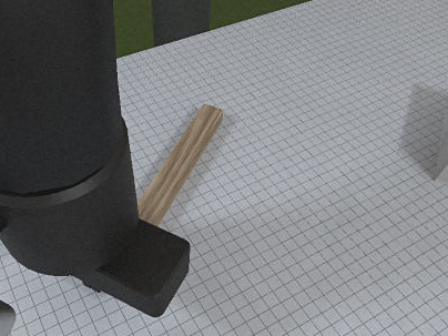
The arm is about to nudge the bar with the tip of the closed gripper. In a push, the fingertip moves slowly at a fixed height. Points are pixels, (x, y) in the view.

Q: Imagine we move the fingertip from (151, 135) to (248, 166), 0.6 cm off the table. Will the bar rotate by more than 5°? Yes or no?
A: Yes
